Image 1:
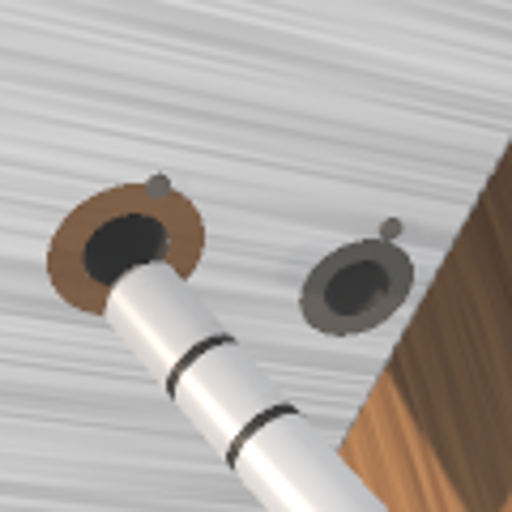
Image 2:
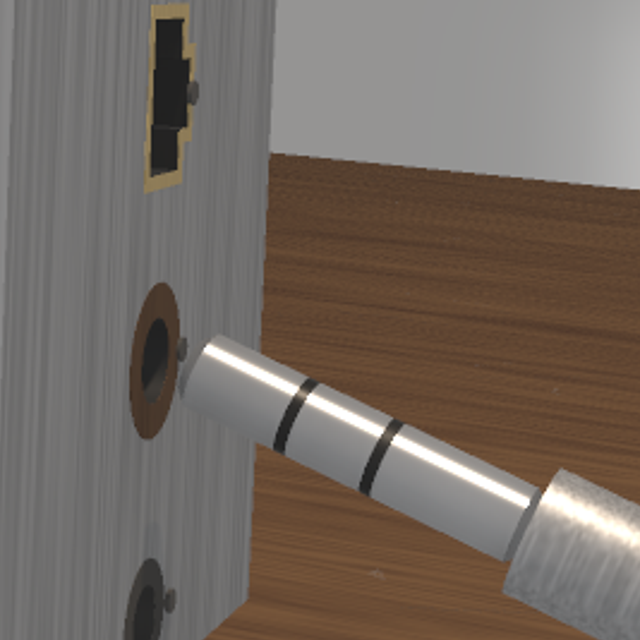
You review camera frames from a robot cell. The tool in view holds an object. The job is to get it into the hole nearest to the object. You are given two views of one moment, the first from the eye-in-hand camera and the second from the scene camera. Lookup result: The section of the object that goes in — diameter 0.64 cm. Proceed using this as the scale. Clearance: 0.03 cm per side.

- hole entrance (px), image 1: (126, 250)
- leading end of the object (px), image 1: (133, 286)
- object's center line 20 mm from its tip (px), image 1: (291, 469)
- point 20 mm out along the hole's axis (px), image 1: (205, 425)
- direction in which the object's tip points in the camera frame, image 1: [-0.69, -0.60, 0.40]
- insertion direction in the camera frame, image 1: [-0.48, -0.55, 0.68]
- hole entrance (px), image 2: (155, 361)
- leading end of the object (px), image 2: (191, 365)
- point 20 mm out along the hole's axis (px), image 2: (400, 382)
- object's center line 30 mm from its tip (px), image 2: (532, 530)
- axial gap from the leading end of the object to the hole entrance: 3.3 mm
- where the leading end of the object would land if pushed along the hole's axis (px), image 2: (151, 362)
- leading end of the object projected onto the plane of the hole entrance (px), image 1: (121, 259)
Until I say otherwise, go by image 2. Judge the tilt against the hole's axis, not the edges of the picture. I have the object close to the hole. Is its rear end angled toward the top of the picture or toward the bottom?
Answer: Bottom
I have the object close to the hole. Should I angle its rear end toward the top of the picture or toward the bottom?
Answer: Top
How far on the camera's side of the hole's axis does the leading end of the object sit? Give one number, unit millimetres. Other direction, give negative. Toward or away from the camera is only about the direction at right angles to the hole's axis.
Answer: 0.9
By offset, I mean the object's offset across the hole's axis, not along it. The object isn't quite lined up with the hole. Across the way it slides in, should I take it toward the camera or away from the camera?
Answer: away
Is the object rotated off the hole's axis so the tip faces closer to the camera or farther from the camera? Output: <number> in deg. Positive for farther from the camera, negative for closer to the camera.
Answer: -2
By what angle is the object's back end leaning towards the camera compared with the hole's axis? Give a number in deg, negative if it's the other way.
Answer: -2
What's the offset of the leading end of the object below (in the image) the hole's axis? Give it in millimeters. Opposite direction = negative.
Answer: 0.1
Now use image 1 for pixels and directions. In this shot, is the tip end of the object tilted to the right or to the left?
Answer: It's tilted to the left.
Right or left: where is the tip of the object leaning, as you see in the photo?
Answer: left
